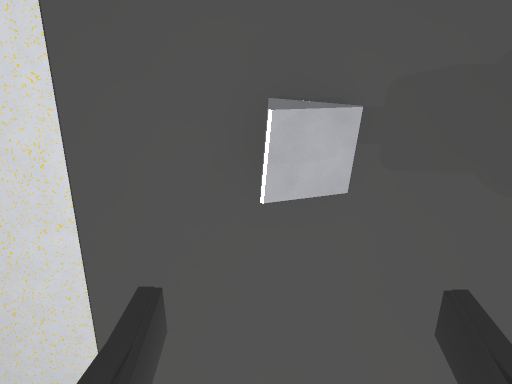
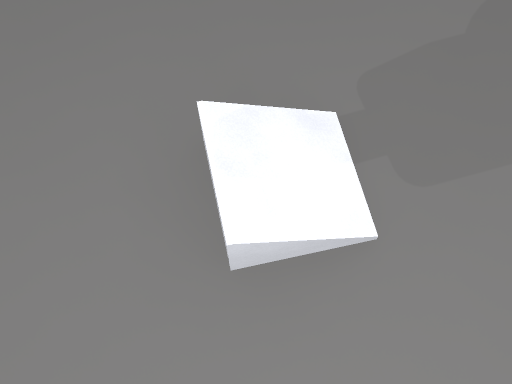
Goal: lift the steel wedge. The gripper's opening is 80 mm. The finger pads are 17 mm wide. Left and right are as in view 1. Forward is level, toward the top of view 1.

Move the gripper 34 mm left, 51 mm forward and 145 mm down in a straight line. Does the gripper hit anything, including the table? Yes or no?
No
